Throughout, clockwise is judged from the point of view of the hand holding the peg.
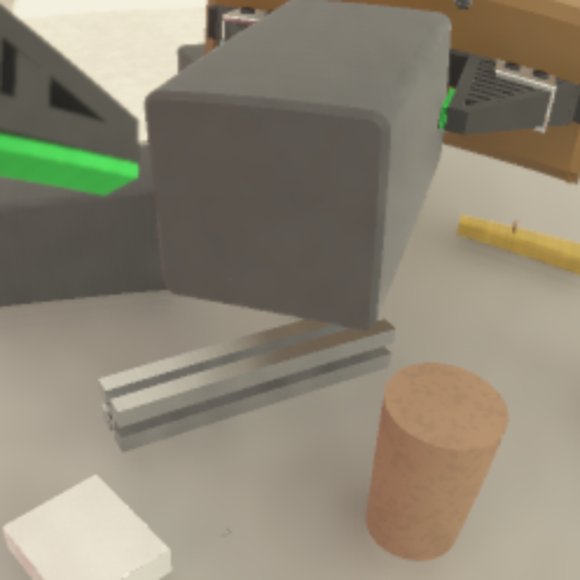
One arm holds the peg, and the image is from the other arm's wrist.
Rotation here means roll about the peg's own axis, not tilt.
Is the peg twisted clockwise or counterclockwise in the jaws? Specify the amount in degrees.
Clockwise, 6 degrees
